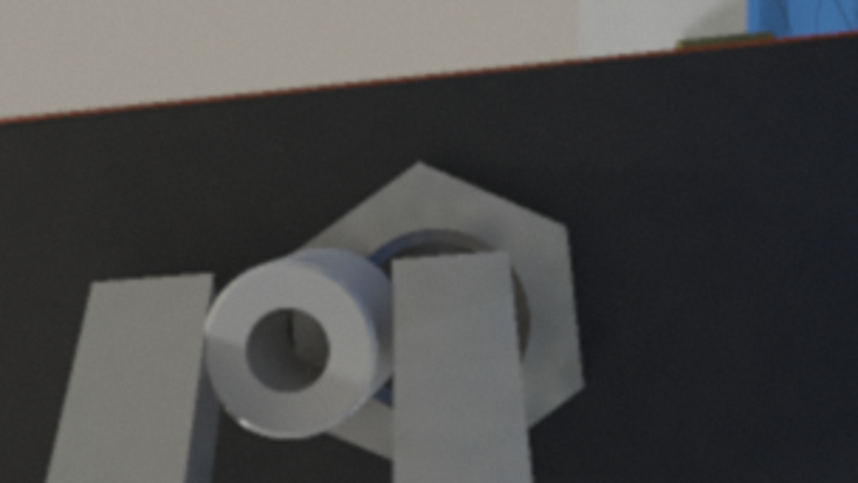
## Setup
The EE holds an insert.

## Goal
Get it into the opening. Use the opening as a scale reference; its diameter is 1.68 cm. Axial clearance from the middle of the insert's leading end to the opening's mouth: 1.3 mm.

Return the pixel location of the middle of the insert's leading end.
(325, 328)

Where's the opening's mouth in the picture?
(435, 323)

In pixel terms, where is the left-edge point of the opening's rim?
(354, 324)

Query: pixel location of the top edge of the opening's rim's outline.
(436, 242)

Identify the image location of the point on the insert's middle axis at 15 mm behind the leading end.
(289, 349)

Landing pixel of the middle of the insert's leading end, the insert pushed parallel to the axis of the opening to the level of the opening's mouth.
(326, 327)

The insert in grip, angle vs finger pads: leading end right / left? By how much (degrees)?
right, 8°

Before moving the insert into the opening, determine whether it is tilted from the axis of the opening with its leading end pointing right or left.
right

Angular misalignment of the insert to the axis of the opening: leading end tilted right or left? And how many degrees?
right, 8°
